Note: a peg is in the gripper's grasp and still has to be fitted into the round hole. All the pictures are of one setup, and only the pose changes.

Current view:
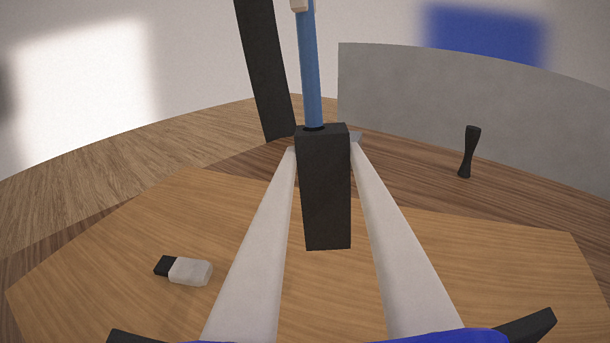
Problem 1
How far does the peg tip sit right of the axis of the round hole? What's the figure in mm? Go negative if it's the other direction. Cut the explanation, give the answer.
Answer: 0.3
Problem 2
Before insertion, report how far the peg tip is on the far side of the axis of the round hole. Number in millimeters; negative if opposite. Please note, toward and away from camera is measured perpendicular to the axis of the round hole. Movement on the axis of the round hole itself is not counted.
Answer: -0.1
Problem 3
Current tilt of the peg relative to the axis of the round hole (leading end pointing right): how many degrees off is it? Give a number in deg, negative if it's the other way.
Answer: -0.1
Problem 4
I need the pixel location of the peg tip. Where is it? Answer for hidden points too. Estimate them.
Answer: (314, 125)
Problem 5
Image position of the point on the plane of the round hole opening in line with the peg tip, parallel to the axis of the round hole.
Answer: (314, 128)

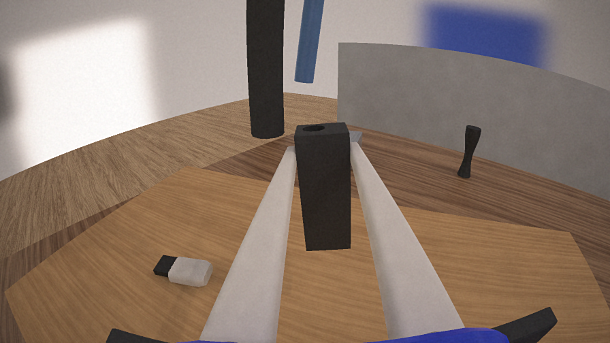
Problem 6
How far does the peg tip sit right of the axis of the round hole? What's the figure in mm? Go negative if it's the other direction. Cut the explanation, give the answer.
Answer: -3.4
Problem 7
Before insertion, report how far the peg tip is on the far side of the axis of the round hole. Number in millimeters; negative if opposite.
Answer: -3.7
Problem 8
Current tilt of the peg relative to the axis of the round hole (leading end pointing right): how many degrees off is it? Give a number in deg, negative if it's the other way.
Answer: -11.9
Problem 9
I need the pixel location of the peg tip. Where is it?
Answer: (303, 81)
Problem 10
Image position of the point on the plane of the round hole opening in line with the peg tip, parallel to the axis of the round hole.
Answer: (307, 130)

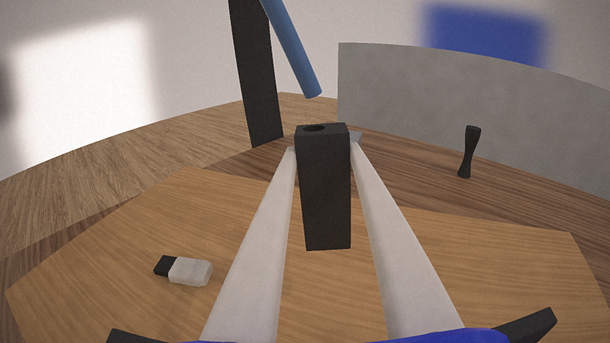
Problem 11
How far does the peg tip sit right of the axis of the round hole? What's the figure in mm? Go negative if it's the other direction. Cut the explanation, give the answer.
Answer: 1.4
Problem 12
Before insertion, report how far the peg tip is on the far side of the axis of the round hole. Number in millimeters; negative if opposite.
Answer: 3.0
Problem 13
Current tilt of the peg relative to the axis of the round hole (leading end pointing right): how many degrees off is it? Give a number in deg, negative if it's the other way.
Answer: 17.5
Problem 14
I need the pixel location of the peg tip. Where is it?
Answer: (313, 94)
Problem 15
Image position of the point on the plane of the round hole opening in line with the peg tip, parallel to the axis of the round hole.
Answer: (316, 126)
